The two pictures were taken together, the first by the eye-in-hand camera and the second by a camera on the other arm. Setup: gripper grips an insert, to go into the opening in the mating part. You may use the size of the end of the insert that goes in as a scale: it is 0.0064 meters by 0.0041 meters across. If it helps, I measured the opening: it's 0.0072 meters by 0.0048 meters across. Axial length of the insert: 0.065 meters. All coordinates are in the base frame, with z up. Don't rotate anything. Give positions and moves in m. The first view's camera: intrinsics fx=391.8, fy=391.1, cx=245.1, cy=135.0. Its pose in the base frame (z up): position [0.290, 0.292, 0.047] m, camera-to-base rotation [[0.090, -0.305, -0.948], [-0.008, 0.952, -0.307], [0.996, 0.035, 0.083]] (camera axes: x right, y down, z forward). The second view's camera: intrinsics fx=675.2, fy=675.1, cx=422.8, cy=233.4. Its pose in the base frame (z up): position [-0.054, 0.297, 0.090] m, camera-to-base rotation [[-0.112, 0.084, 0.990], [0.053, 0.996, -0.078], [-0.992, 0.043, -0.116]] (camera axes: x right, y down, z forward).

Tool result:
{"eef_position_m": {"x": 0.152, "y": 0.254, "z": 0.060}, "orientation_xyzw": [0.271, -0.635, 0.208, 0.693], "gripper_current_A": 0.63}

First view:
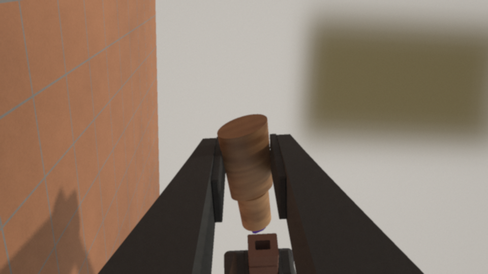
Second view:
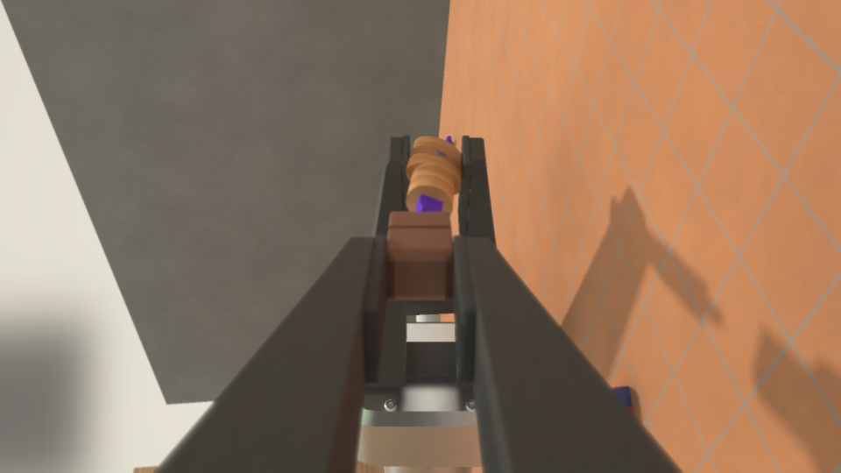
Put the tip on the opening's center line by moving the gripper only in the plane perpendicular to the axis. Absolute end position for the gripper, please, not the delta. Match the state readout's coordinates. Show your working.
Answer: Now at {"x": 0.152, "y": 0.254, "z": 0.060}
Move by {"x": 0.000, "y": 0.000, "z": 0.002}
x: 0.152 + 0.000 = 0.152
y: 0.254 + 0.000 = 0.254
z: 0.060 + 0.002 = 0.062
Final answer: {"x": 0.152, "y": 0.254, "z": 0.062}
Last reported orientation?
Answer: [0.271, -0.635, 0.208, 0.693]
